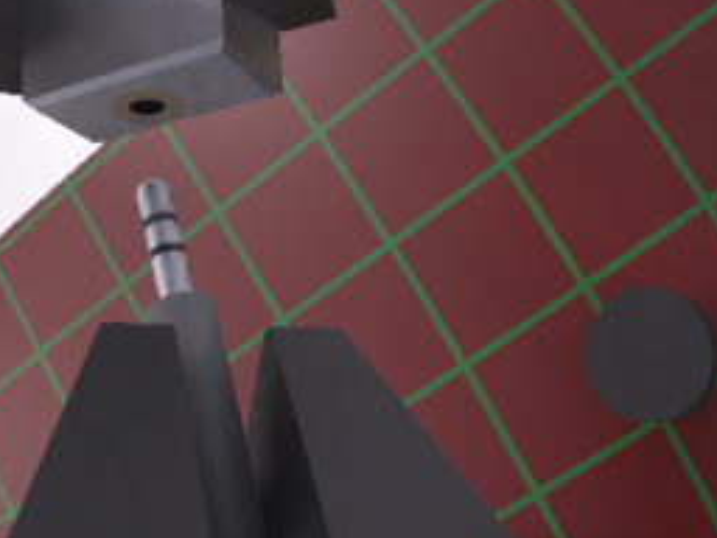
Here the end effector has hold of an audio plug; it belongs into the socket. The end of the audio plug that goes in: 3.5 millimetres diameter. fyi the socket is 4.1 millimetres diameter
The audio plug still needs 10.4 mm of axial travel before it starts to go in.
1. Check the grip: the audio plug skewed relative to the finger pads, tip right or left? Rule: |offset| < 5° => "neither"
left
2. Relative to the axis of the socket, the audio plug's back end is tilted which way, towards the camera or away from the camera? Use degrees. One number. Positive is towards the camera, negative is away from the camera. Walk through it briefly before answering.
If it were straight, the audio plug would be seen about 68° from end-on
It's seen about 61° from end-on
Its back end leans 68 - 61 = 7° towards the camera, so its tip points away from the camera
=> 7
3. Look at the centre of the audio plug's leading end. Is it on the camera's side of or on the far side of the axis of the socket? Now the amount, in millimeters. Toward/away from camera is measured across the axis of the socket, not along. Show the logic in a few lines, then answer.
Tip at (151, 185), socket at (147, 106)
Gap along the axis ≈ 10.4 mm
Pushed straight in, it lands at (149, 96)
Its miss has a component of 10.6 px towards the camera
Scale that way ≈ 4.02 px/mm
Offset = 10.6 / 4.02 = 2.6 mm
=> camera's side, 2.6 mm
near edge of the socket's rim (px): (147, 98)
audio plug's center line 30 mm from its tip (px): (212, 459)
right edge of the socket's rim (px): (165, 106)
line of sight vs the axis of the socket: 64°
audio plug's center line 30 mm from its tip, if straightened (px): (155, 472)
